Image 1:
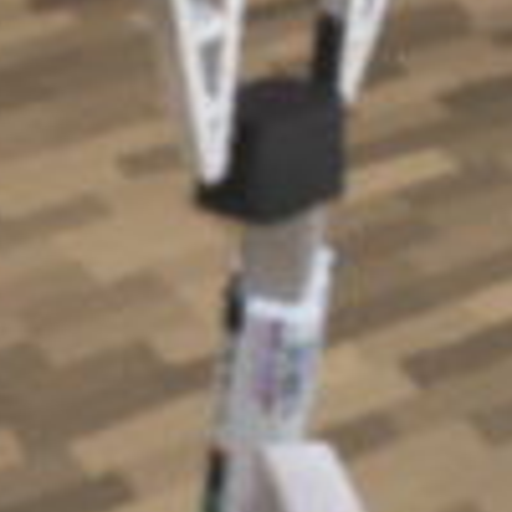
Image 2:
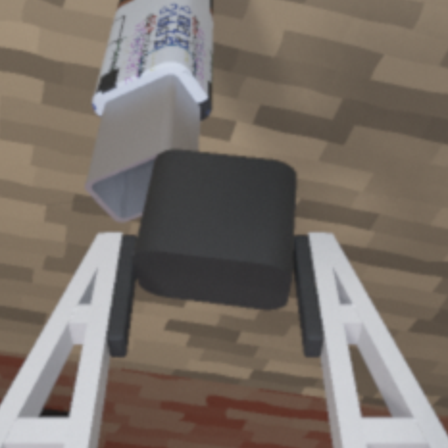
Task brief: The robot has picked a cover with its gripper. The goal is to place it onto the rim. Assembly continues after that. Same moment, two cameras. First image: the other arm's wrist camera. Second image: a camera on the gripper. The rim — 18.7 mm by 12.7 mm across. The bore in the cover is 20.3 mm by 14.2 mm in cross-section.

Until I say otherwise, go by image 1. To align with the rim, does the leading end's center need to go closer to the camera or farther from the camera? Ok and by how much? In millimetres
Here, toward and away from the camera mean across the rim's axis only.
Farther, 17.2 mm
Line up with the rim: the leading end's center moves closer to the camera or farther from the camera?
Farther
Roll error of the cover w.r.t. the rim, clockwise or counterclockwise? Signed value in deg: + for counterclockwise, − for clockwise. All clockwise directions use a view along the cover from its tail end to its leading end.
-28.6
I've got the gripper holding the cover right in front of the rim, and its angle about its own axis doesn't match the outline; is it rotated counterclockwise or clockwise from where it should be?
It's rotated 28.6° clockwise from where it should be.
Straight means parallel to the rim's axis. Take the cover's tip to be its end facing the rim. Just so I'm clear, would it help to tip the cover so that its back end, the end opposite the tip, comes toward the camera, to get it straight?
Yes
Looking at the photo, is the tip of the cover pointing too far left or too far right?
It's pointing too far right.
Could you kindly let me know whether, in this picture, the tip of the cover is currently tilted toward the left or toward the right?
The tip is tilted toward the right.
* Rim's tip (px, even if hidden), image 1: [291, 169]
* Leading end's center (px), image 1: [270, 198]
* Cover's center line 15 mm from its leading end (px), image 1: [270, 114]
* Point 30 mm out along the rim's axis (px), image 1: [308, 25]
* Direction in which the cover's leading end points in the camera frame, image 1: [0.07, 0.85, 0.53]
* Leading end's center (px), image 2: [225, 181]
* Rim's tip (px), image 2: [141, 189]
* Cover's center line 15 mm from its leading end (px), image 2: [214, 265]
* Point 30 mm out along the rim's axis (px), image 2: [120, 341]
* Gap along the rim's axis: 5.4 mm
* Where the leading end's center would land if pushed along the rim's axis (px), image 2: [225, 159]
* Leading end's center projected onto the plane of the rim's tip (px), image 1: [267, 223]
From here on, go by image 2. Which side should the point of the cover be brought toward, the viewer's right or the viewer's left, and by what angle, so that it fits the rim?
The viewer's left, 6.5°
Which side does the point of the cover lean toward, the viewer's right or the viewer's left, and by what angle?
The viewer's right, 6.5°
